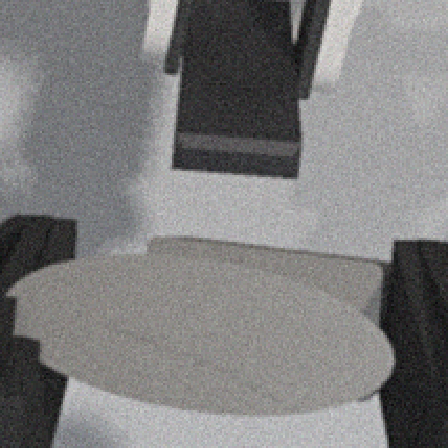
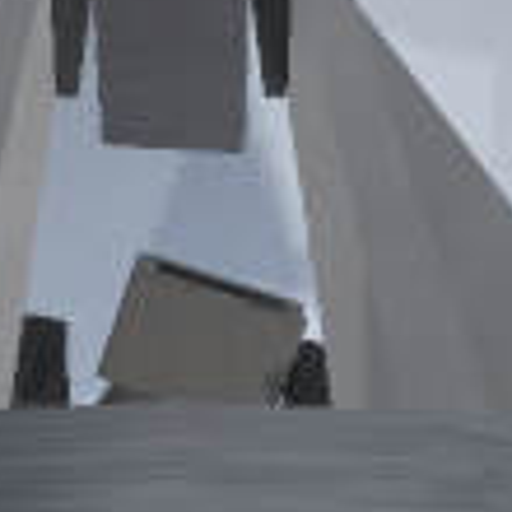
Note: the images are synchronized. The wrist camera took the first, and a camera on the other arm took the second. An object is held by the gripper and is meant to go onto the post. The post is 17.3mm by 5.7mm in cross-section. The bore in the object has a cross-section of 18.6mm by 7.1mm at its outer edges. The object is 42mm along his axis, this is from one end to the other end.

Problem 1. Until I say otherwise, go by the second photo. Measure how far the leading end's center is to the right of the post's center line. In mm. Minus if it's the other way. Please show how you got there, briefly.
Leading end at (221, 286), post at (174, 142)
Gap along the axis ≈ 27.1 mm
Pushed straight on, it lands at (223, 134)
Its miss has a component of 48.4 px to the right
Scale that way ≈ 8.11 px/mm
Offset = 48.4 / 8.11 = 6.0 mm
Answer: +6.0
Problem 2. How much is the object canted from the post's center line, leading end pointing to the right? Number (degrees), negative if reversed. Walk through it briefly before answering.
Leading end at (221, 286)
10 mm back along its center line: (198, 352)
If it were straight, that would be at (220, 334)
The difference has a component of 22.3 px to the left
At about 7.11 px/mm, that's 22.3 / 7.11 = 3.1 mm
Its back end leans asin(3.1 / 10) = 18° that way, so its leading end points to the right
Answer: +18
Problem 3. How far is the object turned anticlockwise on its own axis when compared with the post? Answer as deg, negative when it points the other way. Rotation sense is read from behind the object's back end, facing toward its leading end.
+3
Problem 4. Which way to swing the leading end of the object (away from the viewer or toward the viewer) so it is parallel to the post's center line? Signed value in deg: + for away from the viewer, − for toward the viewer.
-33
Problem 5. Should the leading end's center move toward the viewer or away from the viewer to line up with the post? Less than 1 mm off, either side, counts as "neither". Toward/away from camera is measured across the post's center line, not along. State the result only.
toward
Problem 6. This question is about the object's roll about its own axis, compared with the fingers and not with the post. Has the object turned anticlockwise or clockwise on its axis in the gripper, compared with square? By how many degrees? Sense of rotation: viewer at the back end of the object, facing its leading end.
clockwise, 3°
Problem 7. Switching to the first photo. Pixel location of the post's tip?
(236, 161)
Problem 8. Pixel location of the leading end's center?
(284, 308)
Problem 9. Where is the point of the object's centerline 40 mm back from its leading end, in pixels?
(196, 331)
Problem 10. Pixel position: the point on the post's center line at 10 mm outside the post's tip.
(236, 204)
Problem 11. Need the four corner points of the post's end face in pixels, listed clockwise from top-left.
(183, 147), (292, 156), (289, 175), (181, 166)
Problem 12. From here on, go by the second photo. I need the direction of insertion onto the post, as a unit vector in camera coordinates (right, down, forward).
[-0.01, -0.85, -0.52]
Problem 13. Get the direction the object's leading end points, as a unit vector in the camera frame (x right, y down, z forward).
[0.31, -0.95, 0.02]
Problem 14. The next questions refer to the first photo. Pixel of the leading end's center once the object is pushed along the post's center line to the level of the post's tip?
(278, 178)
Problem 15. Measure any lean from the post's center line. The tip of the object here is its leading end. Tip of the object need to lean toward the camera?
Yes
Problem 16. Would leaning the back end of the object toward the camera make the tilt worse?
Yes
